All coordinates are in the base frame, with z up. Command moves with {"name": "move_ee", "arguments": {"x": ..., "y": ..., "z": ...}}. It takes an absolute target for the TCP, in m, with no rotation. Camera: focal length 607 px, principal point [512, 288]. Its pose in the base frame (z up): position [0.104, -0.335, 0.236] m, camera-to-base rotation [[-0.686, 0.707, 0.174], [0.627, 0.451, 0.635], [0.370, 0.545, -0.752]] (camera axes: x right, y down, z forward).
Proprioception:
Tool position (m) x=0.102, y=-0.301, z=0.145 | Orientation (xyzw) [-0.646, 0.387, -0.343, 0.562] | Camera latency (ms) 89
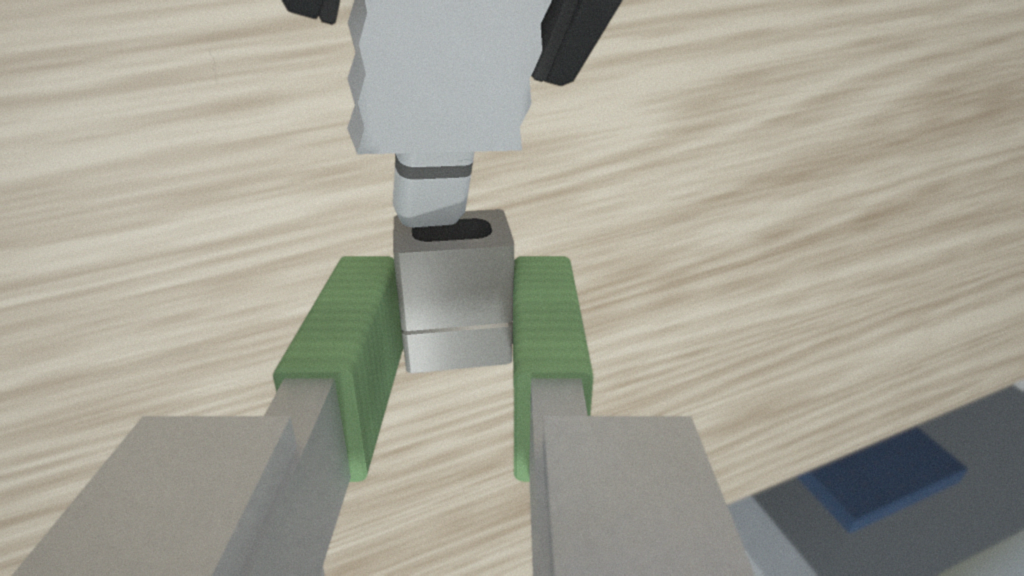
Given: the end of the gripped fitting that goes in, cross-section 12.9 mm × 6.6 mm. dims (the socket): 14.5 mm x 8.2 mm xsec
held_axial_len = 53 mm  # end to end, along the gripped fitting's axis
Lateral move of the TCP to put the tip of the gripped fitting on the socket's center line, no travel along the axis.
{"name": "move_ee", "arguments": {"x": 0.099, "y": -0.299, "z": 0.148}}
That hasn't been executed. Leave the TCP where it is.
{"name": "move_ee", "arguments": {"x": 0.102, "y": -0.301, "z": 0.145}}
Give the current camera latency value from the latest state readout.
89 ms
